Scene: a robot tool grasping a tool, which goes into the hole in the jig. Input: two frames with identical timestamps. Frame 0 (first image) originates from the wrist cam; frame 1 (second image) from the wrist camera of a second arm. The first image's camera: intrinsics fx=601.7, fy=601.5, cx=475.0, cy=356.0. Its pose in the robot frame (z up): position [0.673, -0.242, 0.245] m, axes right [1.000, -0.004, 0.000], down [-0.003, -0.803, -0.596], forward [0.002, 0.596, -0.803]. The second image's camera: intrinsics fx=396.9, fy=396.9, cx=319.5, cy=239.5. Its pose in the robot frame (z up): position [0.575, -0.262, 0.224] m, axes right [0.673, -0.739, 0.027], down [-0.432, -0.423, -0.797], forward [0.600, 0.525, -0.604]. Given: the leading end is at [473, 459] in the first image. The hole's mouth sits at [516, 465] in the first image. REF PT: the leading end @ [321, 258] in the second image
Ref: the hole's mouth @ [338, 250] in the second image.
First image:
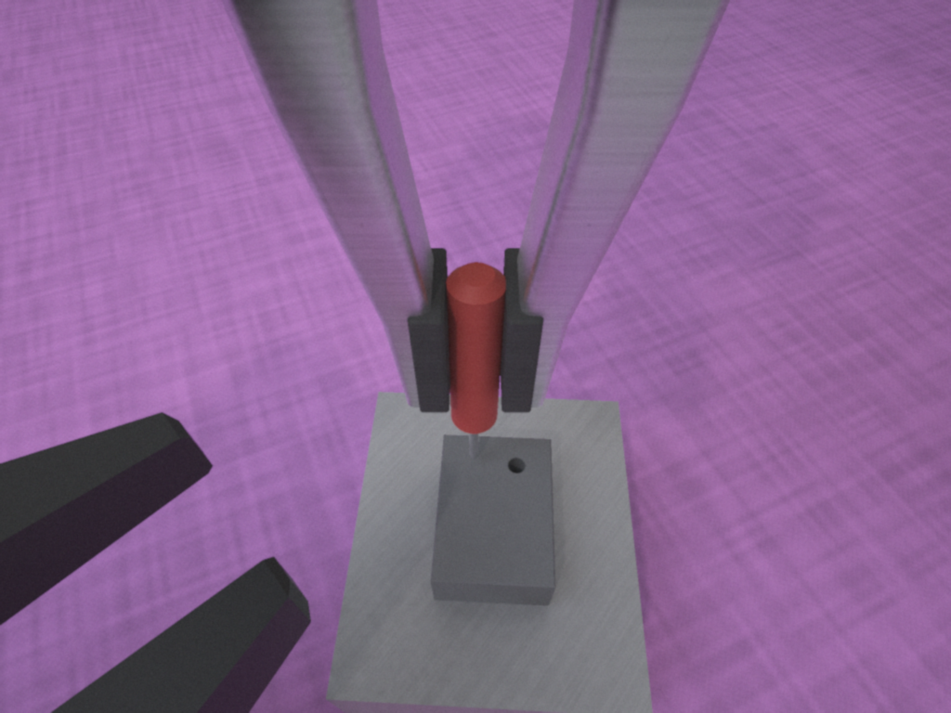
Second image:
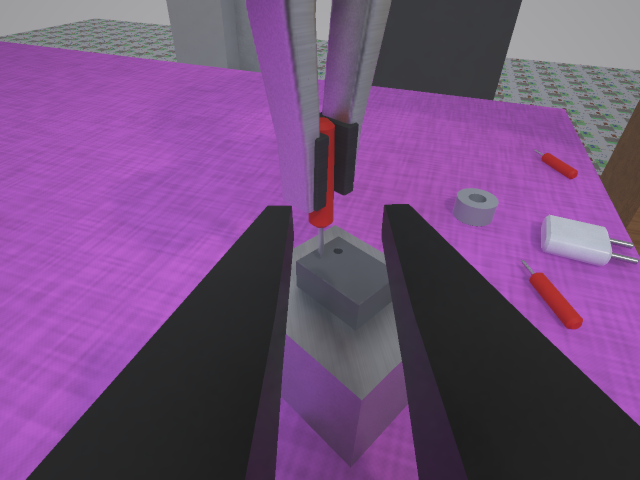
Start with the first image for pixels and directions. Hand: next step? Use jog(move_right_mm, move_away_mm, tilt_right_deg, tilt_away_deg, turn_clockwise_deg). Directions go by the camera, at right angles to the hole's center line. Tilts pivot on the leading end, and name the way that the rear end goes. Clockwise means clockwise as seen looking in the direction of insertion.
jog(10.3, 0.0, 0, -3, 0)
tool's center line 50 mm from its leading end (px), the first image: [476, 312]
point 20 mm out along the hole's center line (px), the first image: [521, 422]
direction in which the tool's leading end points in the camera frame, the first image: [-0.01, 0.64, 0.77]
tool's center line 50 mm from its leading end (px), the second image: [320, 145]
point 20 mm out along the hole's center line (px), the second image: [340, 212]
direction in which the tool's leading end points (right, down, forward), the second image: [0.01, 0.82, 0.57]
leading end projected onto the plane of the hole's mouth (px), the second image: [321, 260]
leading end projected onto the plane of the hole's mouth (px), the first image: [473, 462]
